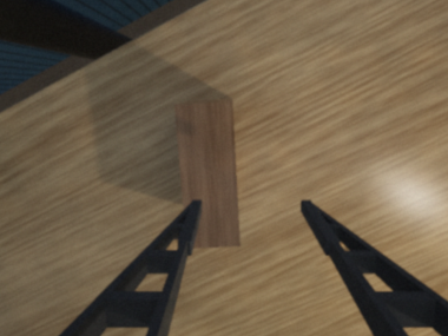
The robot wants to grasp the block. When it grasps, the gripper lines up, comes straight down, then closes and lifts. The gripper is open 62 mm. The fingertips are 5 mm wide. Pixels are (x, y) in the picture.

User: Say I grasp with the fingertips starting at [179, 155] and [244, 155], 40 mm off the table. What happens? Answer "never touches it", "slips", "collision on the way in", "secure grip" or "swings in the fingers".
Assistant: secure grip
